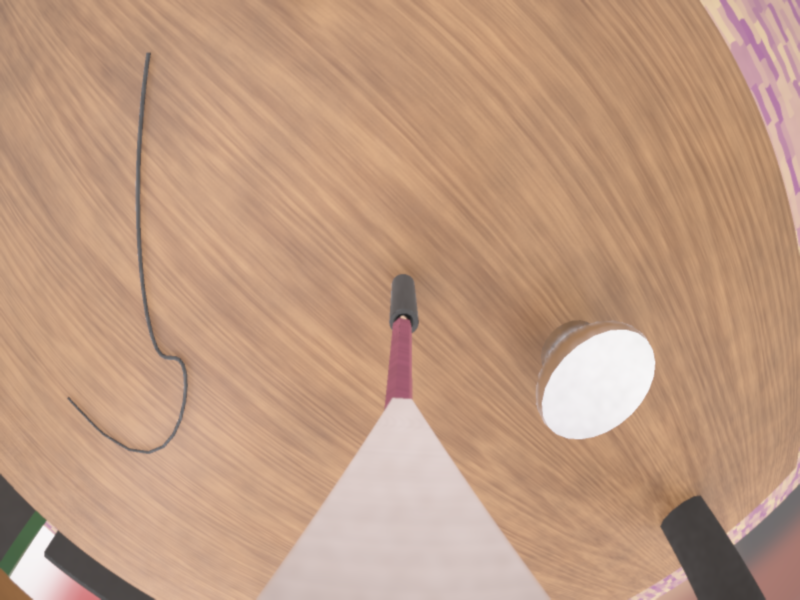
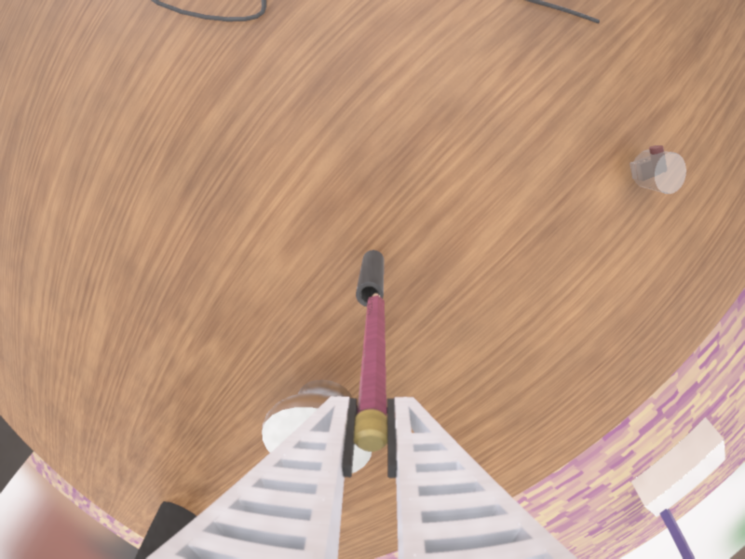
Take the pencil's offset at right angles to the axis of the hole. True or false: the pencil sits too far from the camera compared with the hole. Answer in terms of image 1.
False
